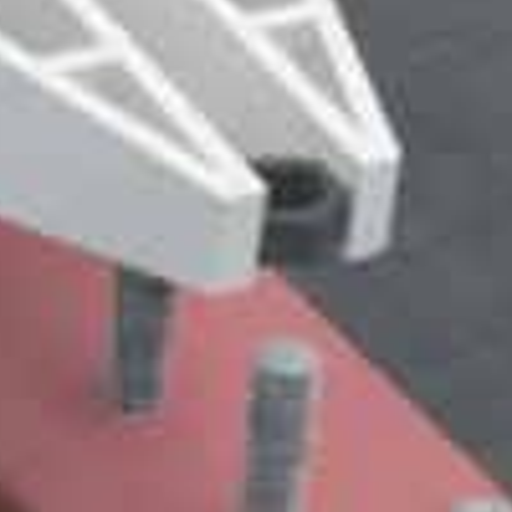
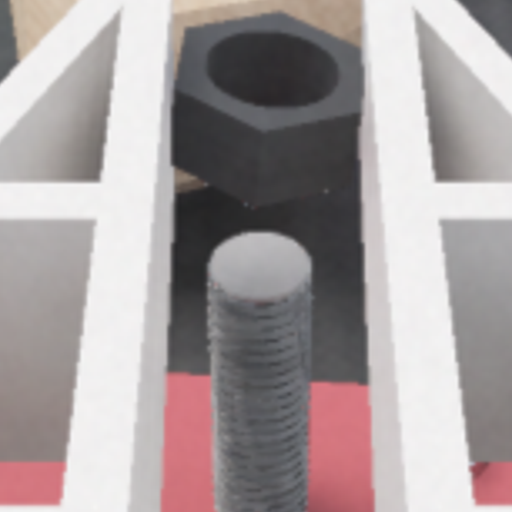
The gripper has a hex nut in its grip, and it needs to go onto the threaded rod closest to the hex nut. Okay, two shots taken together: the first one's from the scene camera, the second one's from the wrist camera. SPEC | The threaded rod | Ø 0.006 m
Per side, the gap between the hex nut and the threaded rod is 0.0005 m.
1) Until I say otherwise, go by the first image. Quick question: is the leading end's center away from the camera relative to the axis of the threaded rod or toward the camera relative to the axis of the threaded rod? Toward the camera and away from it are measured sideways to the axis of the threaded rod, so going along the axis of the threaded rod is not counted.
away
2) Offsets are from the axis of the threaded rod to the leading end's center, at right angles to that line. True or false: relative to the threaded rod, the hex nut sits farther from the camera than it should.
True
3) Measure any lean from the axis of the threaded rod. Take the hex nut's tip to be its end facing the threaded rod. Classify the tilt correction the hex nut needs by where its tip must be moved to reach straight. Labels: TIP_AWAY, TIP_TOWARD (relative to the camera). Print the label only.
TIP_TOWARD
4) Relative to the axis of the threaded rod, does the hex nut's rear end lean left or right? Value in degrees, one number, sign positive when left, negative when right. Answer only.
3
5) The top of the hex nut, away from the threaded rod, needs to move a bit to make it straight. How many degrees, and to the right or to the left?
3° to the right
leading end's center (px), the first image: (283, 237)
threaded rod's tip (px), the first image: (287, 354)
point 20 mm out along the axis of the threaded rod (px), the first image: (311, 152)
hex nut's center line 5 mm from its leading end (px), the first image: (285, 189)
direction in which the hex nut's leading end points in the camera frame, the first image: [-0.03, 0.83, 0.56]
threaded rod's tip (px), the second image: (260, 264)
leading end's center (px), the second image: (262, 147)
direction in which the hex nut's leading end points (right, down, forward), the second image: [-0.10, 0.79, 0.60]
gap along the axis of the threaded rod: 10.6 mm
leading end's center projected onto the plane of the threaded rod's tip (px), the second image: (262, 293)
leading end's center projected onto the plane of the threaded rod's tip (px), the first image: (271, 341)
